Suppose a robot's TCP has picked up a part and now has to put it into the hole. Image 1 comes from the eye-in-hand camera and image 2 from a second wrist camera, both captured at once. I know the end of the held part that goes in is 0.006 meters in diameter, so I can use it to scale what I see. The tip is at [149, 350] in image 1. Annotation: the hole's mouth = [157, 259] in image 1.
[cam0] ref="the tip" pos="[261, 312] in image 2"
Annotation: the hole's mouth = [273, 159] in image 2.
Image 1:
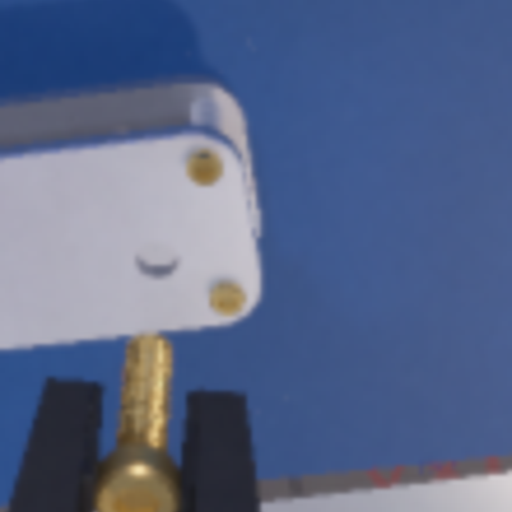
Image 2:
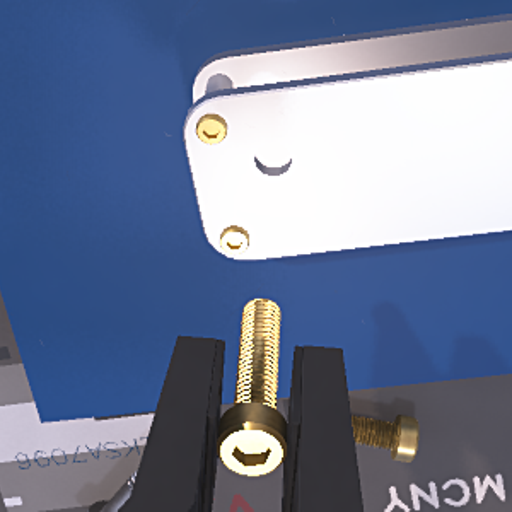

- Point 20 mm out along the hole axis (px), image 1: [150, 345]
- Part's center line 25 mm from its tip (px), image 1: [137, 491]
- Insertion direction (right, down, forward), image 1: [0.03, -0.39, 0.92]
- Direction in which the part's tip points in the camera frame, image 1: [0.03, -0.35, 0.94]
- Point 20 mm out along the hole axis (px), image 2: [268, 224]
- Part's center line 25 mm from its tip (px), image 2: [252, 440]
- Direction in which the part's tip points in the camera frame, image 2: [0.03, -0.42, 0.91]
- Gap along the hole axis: 31.3 mm
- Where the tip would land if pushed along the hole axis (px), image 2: [270, 200]
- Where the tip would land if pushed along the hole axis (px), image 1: [160, 212]

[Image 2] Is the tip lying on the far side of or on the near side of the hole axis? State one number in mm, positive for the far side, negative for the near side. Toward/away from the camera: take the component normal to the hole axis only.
8.3

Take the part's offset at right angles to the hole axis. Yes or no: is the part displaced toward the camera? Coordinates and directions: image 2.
No

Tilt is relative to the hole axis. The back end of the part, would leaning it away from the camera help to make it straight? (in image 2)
No

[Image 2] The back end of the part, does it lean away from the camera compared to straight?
Yes

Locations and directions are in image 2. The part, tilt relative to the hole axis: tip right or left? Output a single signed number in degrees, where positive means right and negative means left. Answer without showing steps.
0
